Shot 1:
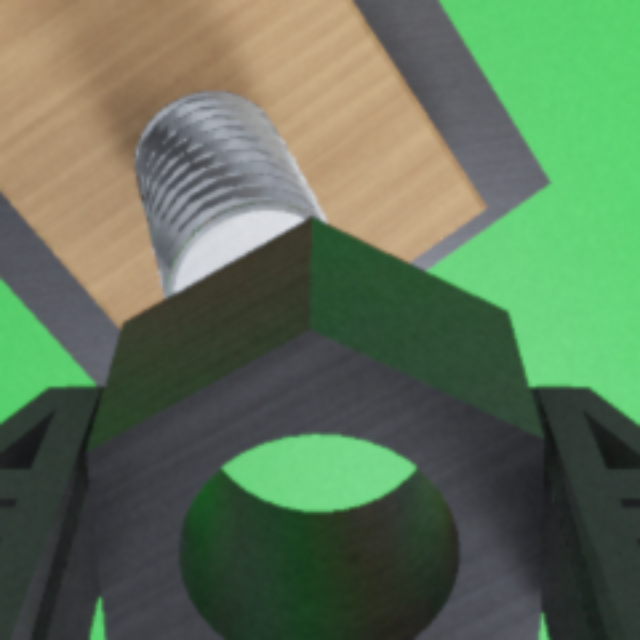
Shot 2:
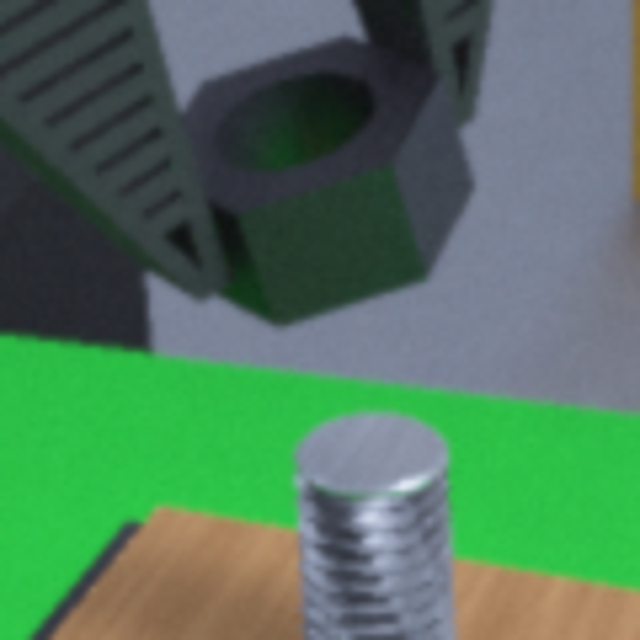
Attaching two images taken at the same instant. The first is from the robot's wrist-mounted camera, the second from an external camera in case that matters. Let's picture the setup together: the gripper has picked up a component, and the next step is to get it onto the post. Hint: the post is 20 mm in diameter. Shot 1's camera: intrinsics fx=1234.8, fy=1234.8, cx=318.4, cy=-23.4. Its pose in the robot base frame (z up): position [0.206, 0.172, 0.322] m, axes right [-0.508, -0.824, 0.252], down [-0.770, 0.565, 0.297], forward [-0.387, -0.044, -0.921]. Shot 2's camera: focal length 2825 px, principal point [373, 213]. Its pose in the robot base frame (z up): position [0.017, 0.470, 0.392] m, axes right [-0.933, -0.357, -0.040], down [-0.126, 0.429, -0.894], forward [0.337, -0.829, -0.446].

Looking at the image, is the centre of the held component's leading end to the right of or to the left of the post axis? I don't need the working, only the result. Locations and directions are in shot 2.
Left
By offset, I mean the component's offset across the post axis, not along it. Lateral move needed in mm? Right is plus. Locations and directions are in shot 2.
3 mm
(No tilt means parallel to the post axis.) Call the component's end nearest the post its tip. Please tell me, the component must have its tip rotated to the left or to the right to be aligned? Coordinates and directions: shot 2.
To the left.
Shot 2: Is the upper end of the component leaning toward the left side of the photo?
Yes
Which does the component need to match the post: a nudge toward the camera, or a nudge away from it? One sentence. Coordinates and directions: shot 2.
It needs a nudge toward the camera.
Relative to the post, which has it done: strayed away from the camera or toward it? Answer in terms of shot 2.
away
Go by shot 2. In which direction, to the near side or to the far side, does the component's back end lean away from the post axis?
Near side
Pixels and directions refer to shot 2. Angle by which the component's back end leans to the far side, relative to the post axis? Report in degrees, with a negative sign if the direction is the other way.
-7
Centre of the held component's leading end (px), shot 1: [319, 410]
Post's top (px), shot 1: [258, 286]
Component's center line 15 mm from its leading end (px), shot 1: [319, 536]
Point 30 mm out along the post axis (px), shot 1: [330, 472]
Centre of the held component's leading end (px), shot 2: [331, 235]
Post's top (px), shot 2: [370, 449]
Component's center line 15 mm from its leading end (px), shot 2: [298, 134]
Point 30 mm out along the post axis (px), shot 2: [360, 236]
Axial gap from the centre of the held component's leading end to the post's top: 28 mm
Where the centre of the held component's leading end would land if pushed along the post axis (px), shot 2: [342, 435]
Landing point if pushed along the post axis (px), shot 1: [251, 245]
